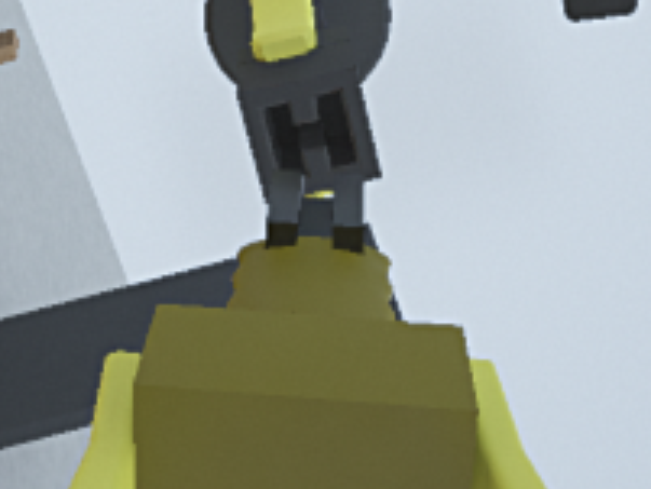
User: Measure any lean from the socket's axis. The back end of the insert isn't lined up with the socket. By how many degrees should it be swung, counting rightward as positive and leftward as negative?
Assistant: +5°

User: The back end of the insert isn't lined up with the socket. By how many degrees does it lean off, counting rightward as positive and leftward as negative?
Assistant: -5°

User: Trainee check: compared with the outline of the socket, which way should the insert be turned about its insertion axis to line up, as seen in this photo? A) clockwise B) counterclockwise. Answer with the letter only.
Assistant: B

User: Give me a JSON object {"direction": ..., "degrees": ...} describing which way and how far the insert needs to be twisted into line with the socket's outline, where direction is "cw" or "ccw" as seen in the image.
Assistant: {"direction": "ccw", "degrees": 15}

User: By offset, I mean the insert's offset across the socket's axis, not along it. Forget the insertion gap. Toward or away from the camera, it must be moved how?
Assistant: Toward the camera

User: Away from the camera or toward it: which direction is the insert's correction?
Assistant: Toward the camera.

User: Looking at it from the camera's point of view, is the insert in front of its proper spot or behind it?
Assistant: behind
